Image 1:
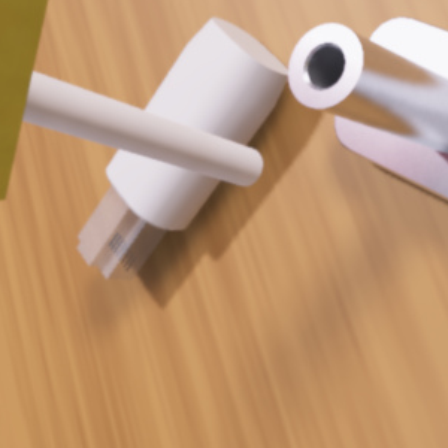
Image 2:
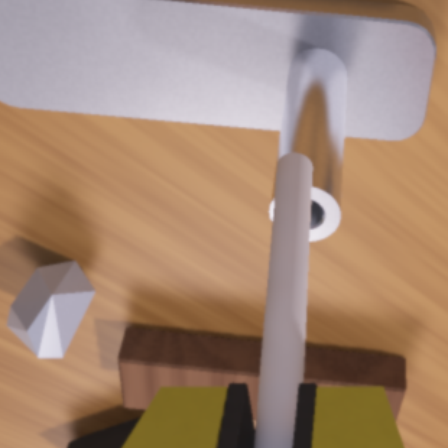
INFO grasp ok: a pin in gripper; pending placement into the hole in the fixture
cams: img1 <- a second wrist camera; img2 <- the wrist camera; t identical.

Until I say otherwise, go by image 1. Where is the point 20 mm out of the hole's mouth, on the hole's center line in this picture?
[208, 18]
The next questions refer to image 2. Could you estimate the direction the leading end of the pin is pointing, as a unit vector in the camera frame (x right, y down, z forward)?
[-0.02, -0.81, 0.59]
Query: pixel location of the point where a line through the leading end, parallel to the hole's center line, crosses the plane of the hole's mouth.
[298, 131]
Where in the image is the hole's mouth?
[305, 214]
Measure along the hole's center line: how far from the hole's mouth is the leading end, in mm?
7 mm
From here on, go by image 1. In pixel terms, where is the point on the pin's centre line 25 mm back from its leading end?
[71, 110]
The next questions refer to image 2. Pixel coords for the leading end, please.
[294, 166]
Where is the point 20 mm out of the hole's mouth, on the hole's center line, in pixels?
[295, 327]
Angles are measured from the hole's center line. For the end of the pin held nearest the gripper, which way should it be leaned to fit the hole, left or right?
left
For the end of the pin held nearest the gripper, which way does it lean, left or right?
right
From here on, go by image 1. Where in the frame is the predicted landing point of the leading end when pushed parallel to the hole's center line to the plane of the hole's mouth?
[283, 175]
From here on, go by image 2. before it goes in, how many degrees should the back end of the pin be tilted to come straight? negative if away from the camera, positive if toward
+3°
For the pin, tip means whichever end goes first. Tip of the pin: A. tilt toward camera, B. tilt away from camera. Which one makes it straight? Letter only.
B
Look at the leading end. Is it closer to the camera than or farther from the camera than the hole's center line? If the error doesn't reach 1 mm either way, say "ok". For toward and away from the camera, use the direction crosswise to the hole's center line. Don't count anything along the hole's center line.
Closer
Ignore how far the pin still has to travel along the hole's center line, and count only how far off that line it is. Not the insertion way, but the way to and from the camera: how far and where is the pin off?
13 mm too close to the camera
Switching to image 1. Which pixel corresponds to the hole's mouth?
[324, 66]
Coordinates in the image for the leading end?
[246, 167]
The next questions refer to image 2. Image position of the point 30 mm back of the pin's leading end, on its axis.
[281, 381]
